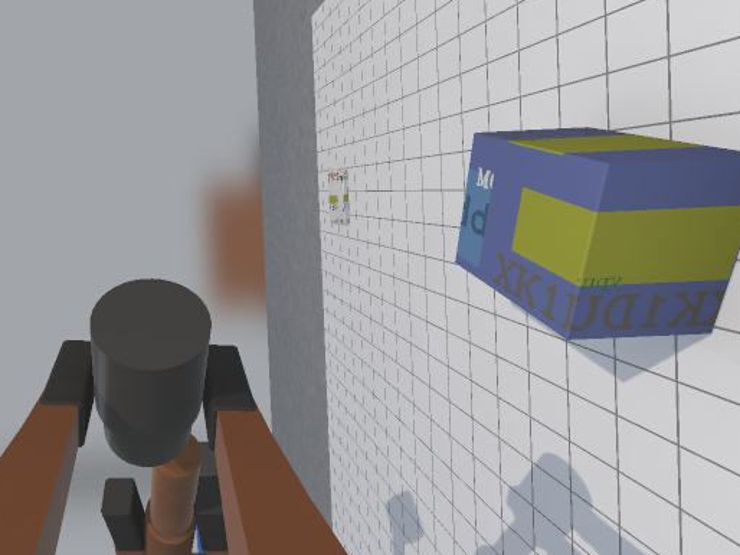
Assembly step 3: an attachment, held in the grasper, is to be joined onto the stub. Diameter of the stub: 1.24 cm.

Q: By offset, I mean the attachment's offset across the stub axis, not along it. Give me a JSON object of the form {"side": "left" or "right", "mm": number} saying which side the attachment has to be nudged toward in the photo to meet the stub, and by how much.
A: {"side": "right", "mm": 8}

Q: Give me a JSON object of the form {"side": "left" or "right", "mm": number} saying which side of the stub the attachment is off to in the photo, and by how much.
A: {"side": "left", "mm": 8}

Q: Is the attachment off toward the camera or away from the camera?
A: toward the camera

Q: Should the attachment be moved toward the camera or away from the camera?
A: away from the camera

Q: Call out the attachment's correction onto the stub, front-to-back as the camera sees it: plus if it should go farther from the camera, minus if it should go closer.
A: +1 mm
